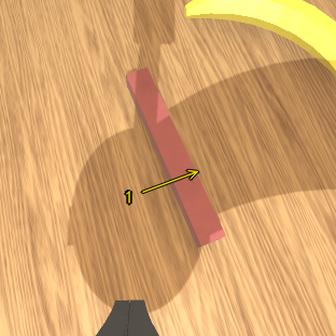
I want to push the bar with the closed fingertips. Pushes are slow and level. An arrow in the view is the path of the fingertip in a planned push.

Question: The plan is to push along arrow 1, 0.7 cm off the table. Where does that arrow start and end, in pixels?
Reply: From (142, 192) to (197, 171)

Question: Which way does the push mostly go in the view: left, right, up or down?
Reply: right

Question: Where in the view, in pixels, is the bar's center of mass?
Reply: (170, 152)

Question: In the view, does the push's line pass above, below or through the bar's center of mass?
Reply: Below it

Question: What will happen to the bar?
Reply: It slides, and turns counterclockwise by about 20° (seen from above).
